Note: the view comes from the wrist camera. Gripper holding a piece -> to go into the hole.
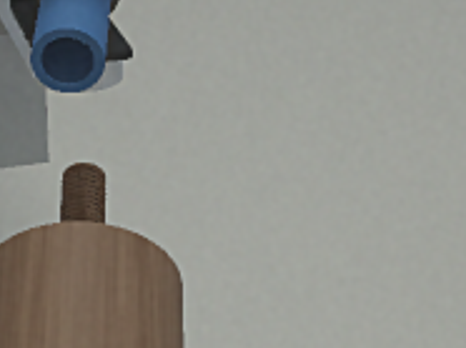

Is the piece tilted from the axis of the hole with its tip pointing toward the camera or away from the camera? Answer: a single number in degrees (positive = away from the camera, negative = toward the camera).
-8.6
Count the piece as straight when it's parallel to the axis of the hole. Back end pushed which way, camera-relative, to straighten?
Toward the camera.
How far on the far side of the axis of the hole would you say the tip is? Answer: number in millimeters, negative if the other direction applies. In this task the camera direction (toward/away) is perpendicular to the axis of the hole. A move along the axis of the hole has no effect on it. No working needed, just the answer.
7
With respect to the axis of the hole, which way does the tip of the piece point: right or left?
left
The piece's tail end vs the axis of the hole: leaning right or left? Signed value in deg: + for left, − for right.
-3.0
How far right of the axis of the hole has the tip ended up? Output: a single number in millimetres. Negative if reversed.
4
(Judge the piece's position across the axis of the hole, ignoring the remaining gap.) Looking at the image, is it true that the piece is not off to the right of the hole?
No
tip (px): [84, 176]
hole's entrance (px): [67, 61]
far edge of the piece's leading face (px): [81, 191]
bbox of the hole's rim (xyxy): [41, 38, 94, 83]
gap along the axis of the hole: 17 mm
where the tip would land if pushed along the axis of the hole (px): [91, 104]
